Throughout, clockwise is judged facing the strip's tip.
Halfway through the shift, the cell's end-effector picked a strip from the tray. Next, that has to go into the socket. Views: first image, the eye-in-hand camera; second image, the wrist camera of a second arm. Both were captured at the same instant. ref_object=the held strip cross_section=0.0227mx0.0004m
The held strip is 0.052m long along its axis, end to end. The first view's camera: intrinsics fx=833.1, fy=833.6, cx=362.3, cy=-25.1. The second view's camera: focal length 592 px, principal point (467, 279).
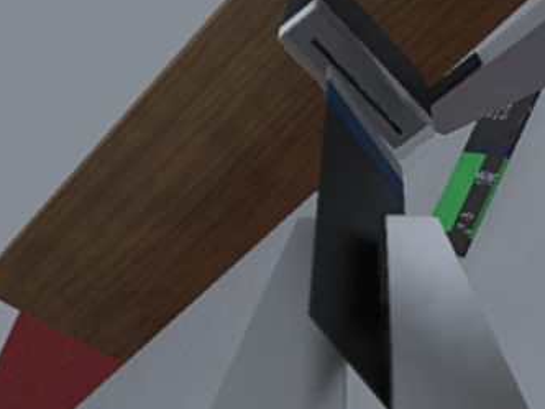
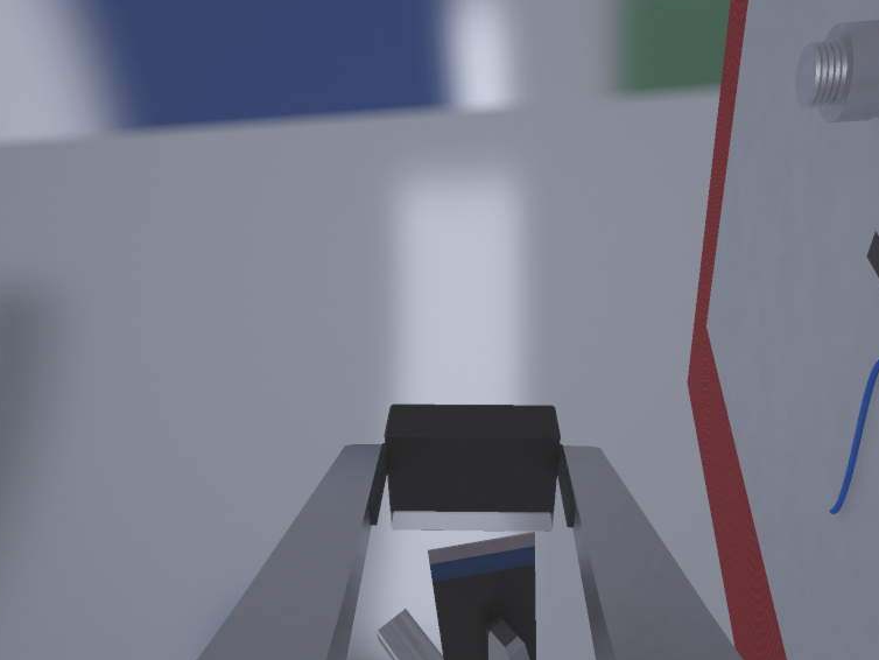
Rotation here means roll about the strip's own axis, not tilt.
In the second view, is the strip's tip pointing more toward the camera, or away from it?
toward
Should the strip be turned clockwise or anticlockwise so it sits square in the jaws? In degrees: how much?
31.1° anticlockwise
